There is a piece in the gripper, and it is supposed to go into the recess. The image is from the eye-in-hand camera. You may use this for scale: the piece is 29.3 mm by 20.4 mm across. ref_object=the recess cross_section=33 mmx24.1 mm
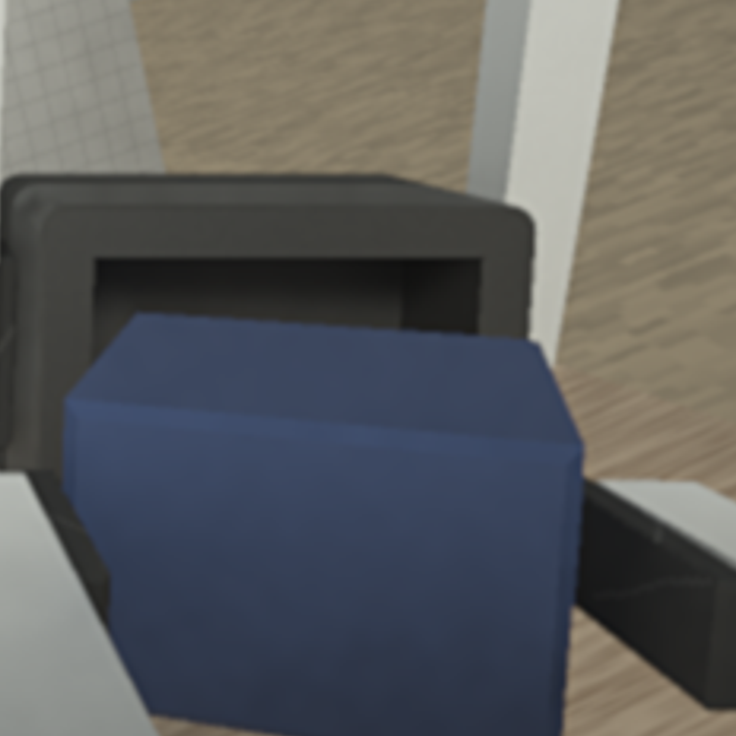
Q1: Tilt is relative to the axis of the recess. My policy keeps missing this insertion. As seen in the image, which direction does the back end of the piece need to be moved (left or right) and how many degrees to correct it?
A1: Right, 20 degrees
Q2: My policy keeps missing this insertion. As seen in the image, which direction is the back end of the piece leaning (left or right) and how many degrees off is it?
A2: Left, 20 degrees
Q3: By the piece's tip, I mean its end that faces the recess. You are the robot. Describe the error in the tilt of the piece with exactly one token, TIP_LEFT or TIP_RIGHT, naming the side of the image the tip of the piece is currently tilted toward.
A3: TIP_RIGHT
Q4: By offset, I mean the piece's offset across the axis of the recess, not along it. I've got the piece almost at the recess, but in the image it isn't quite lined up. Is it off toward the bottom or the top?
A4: bottom
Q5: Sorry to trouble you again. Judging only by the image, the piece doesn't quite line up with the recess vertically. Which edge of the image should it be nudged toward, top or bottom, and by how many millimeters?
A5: Top, 1.7 mm
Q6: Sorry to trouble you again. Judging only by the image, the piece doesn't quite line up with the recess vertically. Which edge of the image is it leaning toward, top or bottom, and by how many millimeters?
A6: Bottom, 1.7 mm
